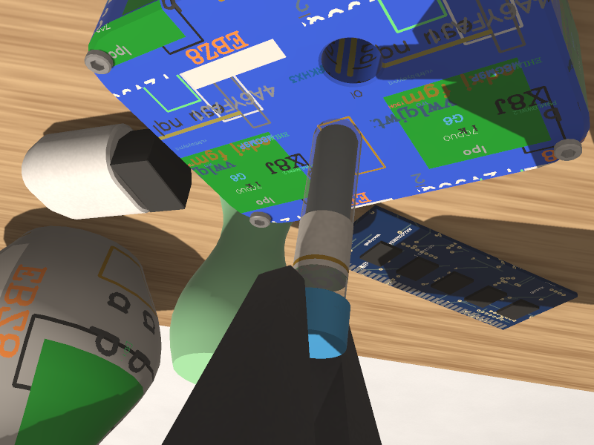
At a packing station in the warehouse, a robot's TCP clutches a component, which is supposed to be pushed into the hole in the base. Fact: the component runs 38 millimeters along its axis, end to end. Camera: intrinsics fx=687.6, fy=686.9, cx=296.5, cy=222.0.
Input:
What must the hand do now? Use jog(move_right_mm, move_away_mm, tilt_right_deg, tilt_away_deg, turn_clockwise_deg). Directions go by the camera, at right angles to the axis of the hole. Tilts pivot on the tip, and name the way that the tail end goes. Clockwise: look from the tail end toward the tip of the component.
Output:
jog(0.8, -0.4, 0, 0, 0)

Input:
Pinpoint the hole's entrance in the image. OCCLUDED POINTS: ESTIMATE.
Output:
(351, 63)

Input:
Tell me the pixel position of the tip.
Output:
(338, 133)

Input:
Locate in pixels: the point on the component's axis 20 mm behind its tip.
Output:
(325, 232)

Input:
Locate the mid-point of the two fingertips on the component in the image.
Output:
(306, 294)

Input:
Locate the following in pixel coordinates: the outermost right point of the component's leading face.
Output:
(360, 135)

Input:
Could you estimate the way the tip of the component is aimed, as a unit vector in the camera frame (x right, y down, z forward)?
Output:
[0.13, -0.83, 0.54]

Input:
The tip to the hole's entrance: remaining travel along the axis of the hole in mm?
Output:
16.4 mm

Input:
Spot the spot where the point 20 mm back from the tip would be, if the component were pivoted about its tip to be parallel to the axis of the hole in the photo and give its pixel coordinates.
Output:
(325, 232)

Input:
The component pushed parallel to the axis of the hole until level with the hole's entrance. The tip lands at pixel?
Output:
(347, 64)
